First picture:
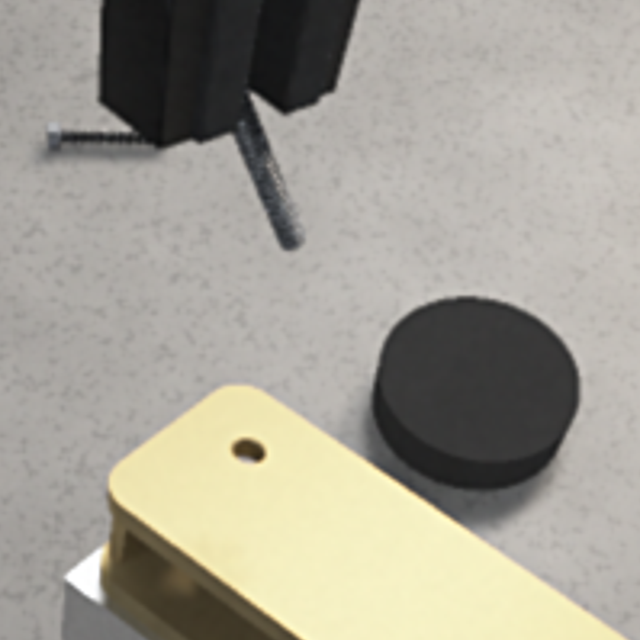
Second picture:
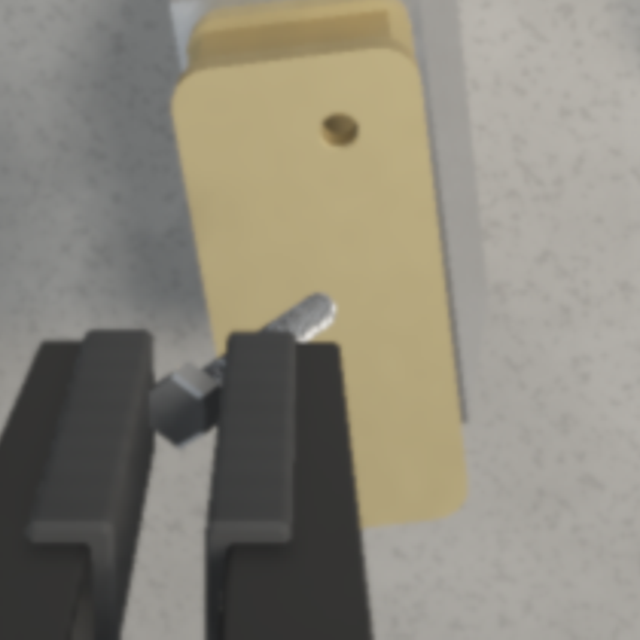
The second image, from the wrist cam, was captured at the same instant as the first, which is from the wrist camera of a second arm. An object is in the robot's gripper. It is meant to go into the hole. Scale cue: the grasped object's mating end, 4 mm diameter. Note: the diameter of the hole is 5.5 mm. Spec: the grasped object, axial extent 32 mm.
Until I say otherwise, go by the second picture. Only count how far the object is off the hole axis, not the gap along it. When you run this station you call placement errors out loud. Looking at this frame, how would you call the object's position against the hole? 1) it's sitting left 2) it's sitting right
1

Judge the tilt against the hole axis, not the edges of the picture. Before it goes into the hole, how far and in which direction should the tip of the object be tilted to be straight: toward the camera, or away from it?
17° toward the camera

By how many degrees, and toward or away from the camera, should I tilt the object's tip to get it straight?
17 degrees, toward the camera.

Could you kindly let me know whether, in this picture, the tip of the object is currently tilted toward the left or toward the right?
The tip is tilted toward the right.

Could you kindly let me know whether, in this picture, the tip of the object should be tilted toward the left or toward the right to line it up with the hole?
The tip should be tilted toward the left.
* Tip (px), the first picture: (293, 241)
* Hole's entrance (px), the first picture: (248, 450)
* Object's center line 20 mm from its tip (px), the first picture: (244, 124)
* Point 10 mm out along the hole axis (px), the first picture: (259, 408)
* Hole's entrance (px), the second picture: (338, 131)
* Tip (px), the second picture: (321, 308)
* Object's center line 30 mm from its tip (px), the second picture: (182, 406)
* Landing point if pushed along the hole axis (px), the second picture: (321, 133)
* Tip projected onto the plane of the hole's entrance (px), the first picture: (239, 458)
